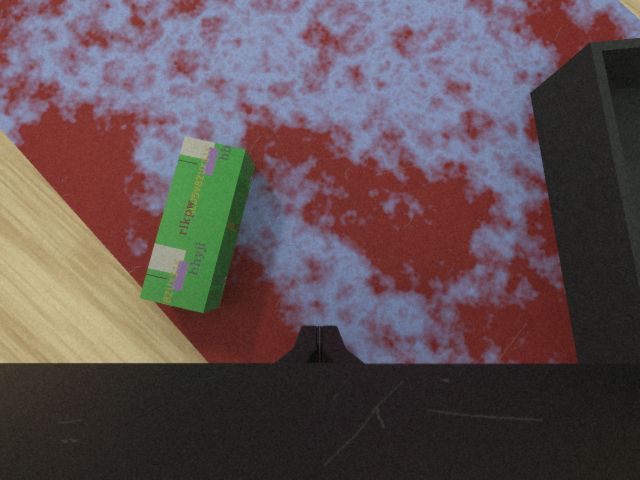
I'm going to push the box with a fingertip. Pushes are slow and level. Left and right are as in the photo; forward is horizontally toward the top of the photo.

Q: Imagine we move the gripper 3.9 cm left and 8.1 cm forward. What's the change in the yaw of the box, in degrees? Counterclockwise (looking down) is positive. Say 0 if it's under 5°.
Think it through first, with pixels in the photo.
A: The push goes from [319, 340] to [238, 166].
In the photo, it goes mostly up.
The center of mass is at [202, 225].
The push's line passes right of the center of mass.
Pushing up, right of the center of mass, turns it counterclockwise.
Answer: 18
